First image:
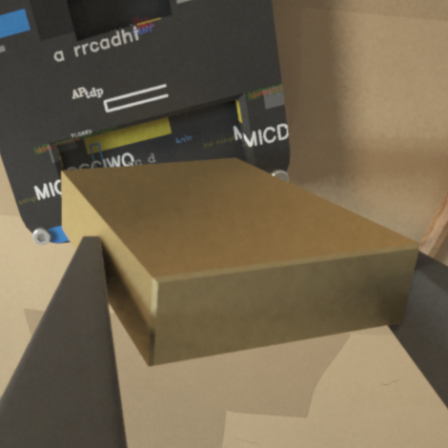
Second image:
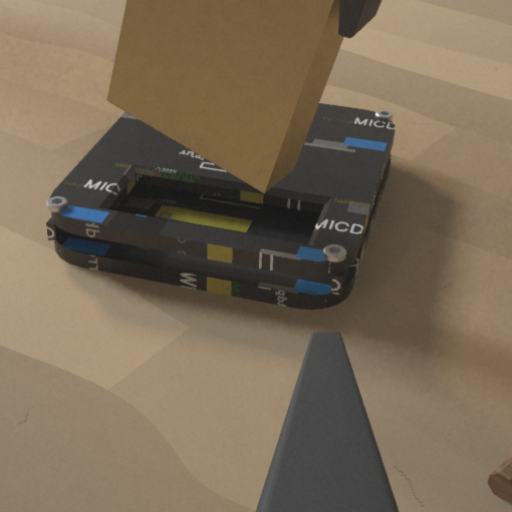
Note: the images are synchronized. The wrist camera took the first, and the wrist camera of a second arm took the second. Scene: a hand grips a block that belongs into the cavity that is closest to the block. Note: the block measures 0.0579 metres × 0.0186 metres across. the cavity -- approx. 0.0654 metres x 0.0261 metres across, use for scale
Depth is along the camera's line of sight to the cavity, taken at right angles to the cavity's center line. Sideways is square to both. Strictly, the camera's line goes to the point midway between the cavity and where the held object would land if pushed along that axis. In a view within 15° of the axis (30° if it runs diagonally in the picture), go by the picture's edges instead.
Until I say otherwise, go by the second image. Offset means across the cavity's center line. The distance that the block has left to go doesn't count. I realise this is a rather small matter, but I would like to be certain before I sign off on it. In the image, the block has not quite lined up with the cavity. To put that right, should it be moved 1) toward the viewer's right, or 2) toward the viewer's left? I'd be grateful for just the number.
1

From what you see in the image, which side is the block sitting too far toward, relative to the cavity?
The left

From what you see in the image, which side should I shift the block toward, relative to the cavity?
The right

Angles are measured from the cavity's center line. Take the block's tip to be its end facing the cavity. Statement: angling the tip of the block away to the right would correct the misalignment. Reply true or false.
true

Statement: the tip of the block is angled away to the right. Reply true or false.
false

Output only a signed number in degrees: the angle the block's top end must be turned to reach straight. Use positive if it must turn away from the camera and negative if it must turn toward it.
6

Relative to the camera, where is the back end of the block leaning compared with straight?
Toward the camera

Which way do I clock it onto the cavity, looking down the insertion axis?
Counterclockwise

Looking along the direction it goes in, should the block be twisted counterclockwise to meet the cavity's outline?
Yes.

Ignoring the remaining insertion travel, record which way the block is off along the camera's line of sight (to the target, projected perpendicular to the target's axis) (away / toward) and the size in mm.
Toward, 1.1 mm

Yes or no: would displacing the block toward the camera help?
No

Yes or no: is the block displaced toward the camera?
Yes
